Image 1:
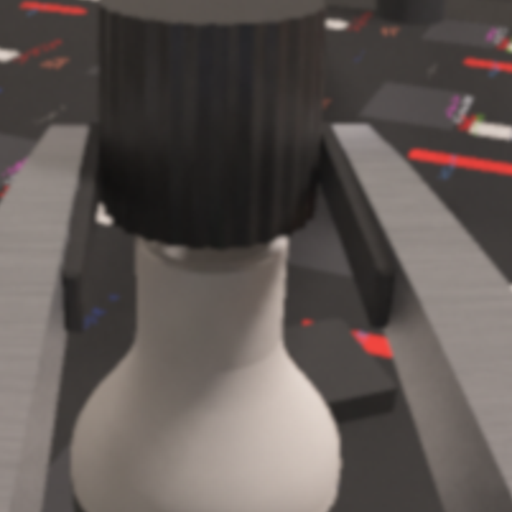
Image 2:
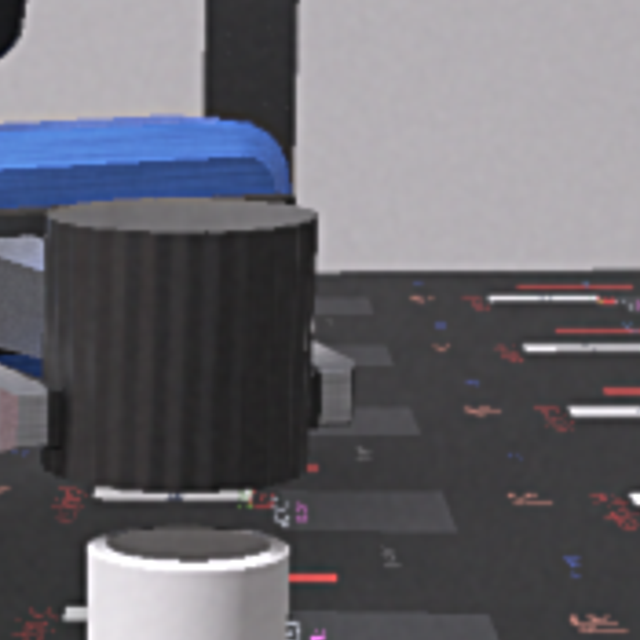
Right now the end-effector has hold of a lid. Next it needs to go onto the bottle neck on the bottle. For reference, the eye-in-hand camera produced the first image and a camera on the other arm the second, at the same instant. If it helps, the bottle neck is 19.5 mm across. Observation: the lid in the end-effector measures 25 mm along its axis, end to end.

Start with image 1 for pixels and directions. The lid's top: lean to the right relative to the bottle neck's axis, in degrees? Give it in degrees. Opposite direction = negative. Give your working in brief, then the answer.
Lower end at (208,202)
20 mm back along its center line: (211,41)
If it were straight, that would be at (211,43)
The difference has a component of 0.3 px to the left
At about 8.75 px/mm, that's 0.3 / 8.75 = 0.0 mm
Its top leans asin(0.0 / 20) = 0° that way
=> 0

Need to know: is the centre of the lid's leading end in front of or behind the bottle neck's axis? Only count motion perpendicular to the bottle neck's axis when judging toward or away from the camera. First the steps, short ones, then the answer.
Image 1: lower end at (208,202), bottle neck at (211,234)
Image 2: lower end at (172,464), bottle neck at (188,544)
Let g be the gap along the axis, d the offset away from image 1's camera, and s the offset to the right in image 1
s ≈ -0.5 mm
In image 1 it looks 3.8 mm out along the axis: 0.89 g + 0.46 d = 3.8
In image 2 it looks 8.0 mm out along the axis: 0.98 g - 0.2 d - 0.08 s = 8.0
Solving: g = 7.0 mm, d = -5.3 mm
=> in front

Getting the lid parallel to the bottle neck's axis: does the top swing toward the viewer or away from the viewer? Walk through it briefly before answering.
Lower end at (208,202)
20 mm back along its center line: (211,41)
If it were straight, that would be at (211,43)
The difference has a component of 1.7 px away from the viewer
At about 2.42 px/mm, that's 1.7 / 2.42 = 0.7 mm
Its top leans asin(0.7 / 20) = 2° that way, so its lower end points toward the viewer
=> toward

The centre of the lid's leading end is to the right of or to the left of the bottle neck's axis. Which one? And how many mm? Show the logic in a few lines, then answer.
Lower end at (208,202), bottle neck at (211,234)
Gap along the axis ≈ 7.1 mm
Pushed straight on, it lands at (207,253)
Its miss has a component of 3.6 px to the left
Scale that way ≈ 7.91 px/mm
Offset = 3.6 / 7.91 = 0.5 mm
=> left, 0.5 mm
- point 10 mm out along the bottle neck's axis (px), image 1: (213,163)
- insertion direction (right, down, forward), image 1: [0.00, 0.95, 0.30]
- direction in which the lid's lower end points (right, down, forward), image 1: [0.00, 0.96, 0.27]
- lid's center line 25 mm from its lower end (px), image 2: (180,214)
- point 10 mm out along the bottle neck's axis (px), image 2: (189,445)
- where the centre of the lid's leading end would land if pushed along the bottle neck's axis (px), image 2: (171,533)

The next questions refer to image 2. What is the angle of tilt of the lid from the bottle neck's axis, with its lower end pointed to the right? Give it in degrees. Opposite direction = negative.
-1

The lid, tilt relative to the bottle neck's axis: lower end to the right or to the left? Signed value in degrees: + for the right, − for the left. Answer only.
-1
